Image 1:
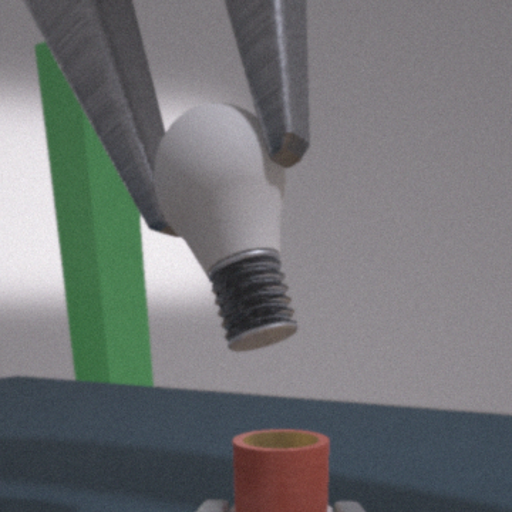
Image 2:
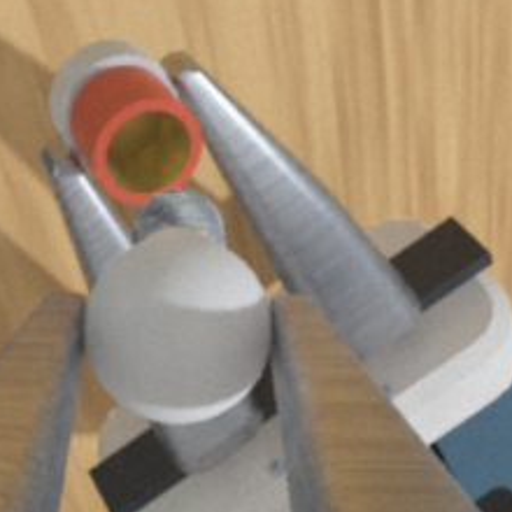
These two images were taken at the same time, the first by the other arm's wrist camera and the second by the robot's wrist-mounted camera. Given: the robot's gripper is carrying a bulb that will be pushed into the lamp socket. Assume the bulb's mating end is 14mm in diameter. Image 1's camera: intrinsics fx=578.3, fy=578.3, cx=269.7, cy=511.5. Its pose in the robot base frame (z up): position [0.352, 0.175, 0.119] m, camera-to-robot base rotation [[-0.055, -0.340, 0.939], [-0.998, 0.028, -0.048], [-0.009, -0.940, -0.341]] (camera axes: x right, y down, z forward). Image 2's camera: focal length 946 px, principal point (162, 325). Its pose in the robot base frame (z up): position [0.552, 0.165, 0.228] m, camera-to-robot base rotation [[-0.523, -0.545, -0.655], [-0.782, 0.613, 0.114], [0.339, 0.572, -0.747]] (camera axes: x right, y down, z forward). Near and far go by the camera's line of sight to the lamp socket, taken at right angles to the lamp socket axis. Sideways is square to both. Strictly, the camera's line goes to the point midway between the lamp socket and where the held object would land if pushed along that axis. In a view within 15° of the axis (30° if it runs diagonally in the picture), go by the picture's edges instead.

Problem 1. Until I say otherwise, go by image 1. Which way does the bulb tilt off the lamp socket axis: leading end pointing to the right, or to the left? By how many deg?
15.1° right
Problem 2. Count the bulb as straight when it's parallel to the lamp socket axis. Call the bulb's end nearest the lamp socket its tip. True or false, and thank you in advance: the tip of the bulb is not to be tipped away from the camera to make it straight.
False
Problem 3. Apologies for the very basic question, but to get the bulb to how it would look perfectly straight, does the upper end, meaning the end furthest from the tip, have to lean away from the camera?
No
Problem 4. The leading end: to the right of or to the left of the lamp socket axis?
left
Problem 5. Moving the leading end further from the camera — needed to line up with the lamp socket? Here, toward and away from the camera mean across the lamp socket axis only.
yes
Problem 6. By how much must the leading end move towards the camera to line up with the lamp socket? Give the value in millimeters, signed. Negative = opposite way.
-1.7
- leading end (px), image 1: (263, 340)
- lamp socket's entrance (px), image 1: (280, 439)
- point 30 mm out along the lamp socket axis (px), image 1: (280, 277)
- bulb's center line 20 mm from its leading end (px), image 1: (234, 232)
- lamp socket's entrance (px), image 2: (149, 153)
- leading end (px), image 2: (178, 227)
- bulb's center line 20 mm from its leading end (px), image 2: (178, 293)
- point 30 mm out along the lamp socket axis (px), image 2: (217, 244)
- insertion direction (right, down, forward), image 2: [-0.34, -0.57, 0.75]
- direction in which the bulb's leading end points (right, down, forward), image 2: [0.02, -0.53, 0.85]
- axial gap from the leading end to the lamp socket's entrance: 19.2 mm
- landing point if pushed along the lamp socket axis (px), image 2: (138, 171)
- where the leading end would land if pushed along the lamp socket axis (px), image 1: (264, 441)
